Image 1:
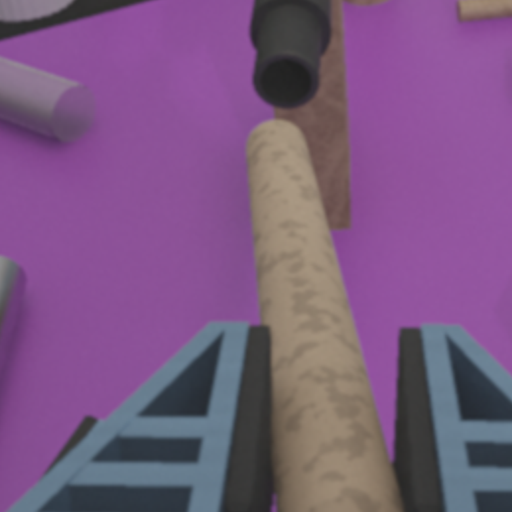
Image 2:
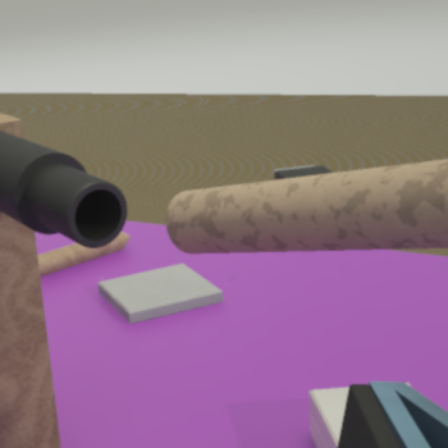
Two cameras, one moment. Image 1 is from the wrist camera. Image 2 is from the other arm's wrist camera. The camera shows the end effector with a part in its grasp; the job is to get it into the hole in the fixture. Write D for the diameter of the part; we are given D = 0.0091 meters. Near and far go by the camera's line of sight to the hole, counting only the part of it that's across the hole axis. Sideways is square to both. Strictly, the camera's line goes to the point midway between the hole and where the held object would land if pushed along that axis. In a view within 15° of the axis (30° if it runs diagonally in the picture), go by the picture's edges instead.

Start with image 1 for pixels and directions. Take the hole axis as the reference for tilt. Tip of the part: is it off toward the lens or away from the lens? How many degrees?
Away from the lens, 16°
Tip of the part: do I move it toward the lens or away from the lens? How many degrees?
Toward the lens, 16°
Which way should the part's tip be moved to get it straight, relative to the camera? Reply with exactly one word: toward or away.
toward
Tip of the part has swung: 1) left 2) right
1
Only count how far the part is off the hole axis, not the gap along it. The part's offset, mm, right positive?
-1 mm
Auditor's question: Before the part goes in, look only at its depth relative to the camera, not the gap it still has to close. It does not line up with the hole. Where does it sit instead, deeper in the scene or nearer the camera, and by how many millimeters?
Nearer the camera, 5 mm
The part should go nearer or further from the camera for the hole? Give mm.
Further, 5 mm.
